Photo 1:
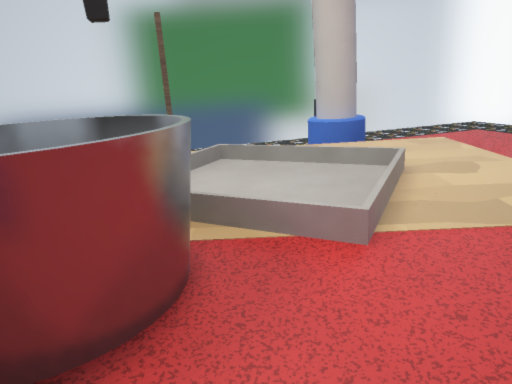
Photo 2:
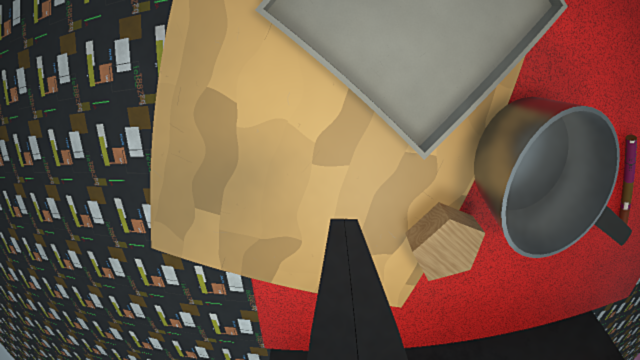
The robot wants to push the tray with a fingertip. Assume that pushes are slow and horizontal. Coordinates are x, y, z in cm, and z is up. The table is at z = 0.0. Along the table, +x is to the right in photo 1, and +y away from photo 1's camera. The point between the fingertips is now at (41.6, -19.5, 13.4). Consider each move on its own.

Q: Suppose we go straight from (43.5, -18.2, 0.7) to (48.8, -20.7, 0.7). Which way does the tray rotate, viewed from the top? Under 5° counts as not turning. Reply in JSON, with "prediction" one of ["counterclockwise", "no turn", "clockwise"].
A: {"prediction": "no turn"}

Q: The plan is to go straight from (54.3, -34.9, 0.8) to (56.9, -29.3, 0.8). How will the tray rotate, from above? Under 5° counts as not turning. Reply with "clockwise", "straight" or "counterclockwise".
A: counterclockwise

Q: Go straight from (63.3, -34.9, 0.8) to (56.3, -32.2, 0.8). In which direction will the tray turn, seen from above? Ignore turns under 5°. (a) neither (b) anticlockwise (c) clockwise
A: c

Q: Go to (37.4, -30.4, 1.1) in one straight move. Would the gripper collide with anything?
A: Yes.

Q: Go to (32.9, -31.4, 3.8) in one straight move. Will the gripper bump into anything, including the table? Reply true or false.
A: false
